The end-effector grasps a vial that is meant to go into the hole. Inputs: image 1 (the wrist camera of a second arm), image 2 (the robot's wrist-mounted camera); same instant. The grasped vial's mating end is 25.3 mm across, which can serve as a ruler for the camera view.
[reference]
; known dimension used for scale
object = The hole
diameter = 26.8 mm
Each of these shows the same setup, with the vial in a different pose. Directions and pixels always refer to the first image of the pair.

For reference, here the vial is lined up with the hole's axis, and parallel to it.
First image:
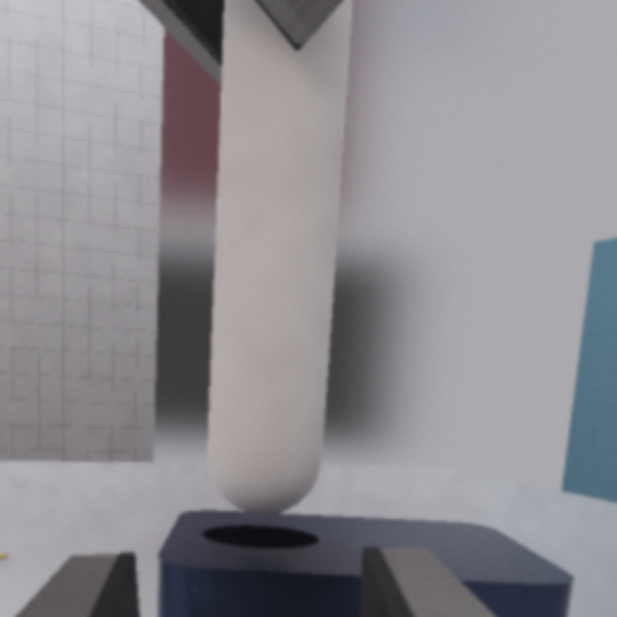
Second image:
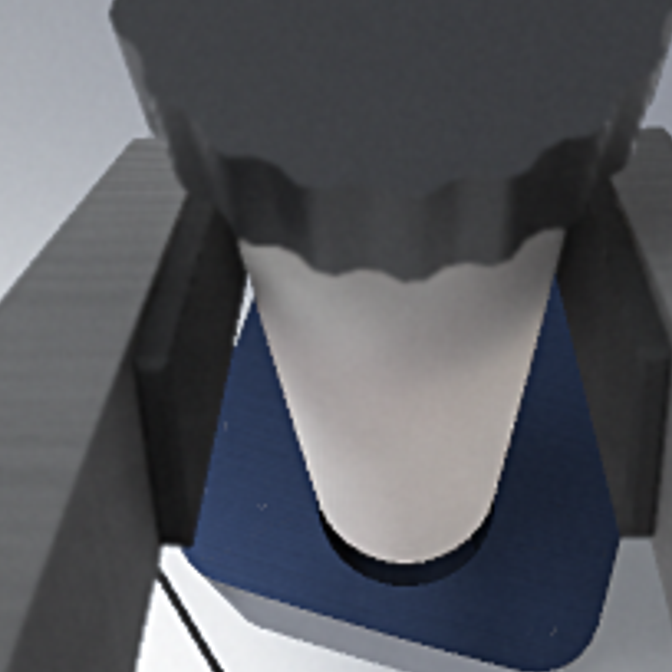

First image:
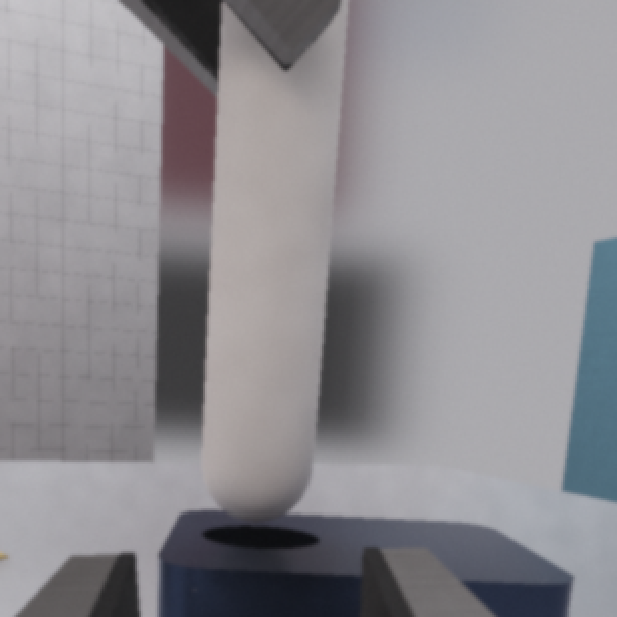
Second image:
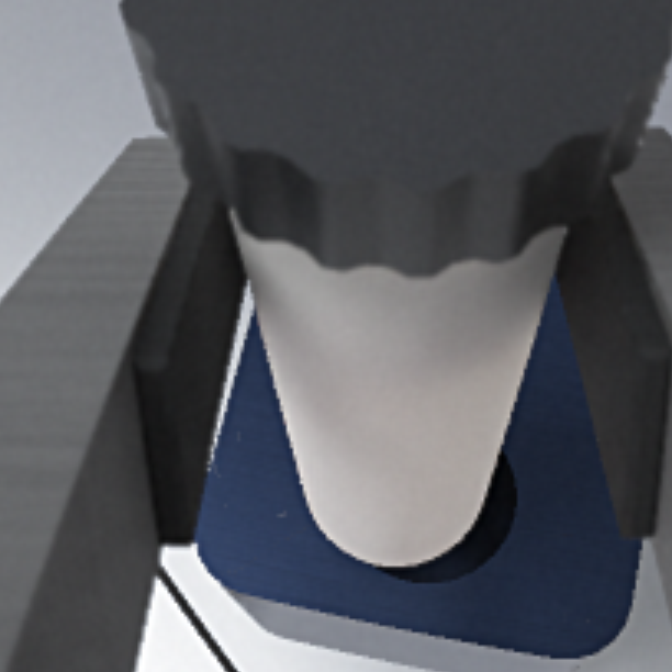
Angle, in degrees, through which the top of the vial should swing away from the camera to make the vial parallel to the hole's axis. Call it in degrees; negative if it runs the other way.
0.8
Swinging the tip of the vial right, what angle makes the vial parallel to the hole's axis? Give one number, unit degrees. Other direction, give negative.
0.6
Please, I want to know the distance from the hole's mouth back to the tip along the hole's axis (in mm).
2.8

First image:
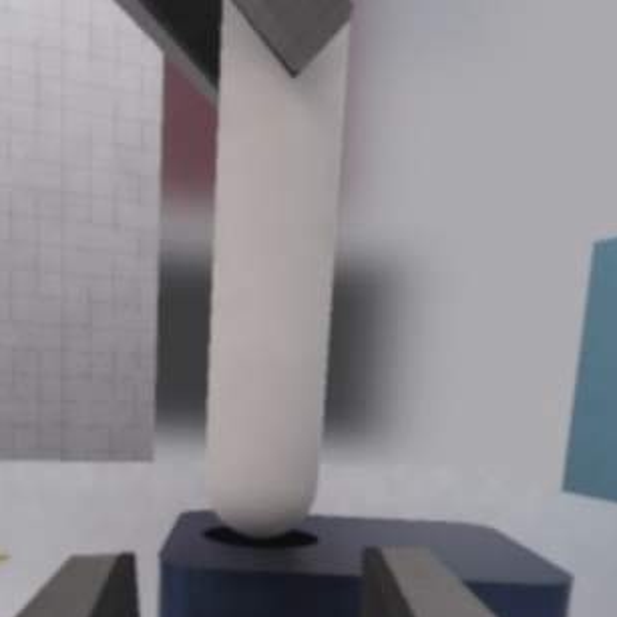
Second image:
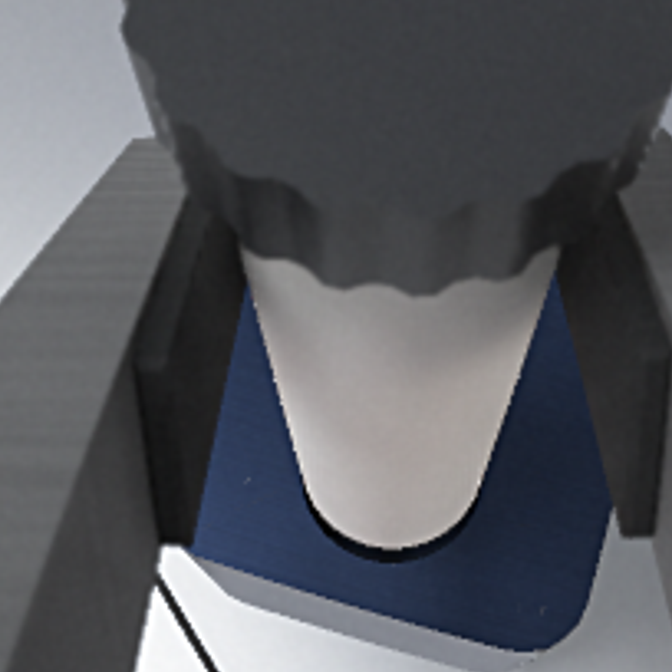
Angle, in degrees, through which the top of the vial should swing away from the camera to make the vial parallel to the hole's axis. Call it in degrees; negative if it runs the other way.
0.1
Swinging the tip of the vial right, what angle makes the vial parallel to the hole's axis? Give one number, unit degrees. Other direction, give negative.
0.0
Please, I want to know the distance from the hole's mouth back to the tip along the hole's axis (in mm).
0.2

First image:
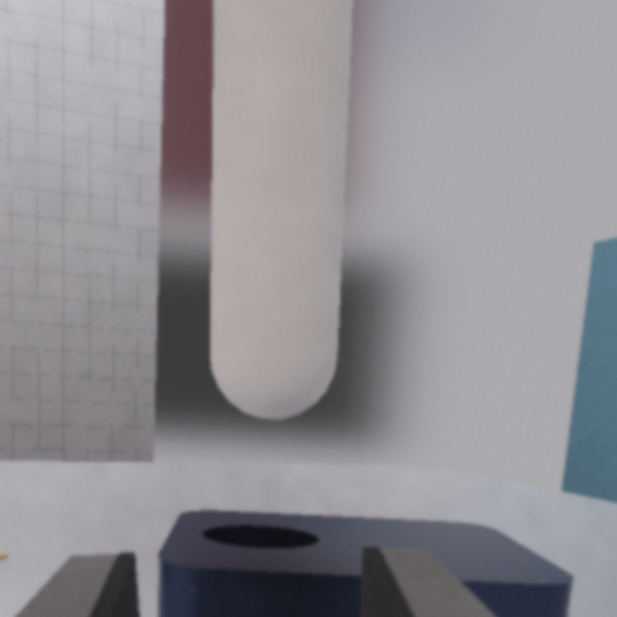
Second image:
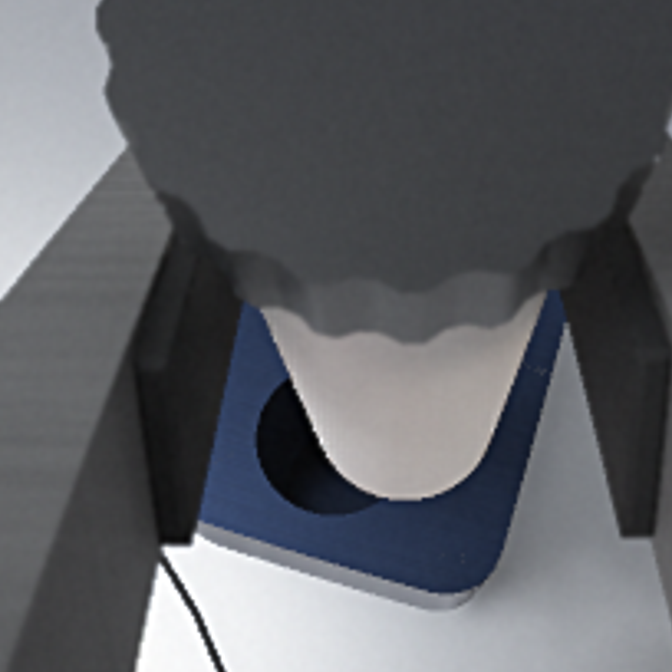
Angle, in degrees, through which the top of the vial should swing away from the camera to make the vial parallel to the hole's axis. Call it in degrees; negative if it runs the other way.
0.4
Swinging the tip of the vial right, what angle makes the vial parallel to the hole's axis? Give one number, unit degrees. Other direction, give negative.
-1.5
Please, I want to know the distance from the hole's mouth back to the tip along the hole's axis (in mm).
27.2
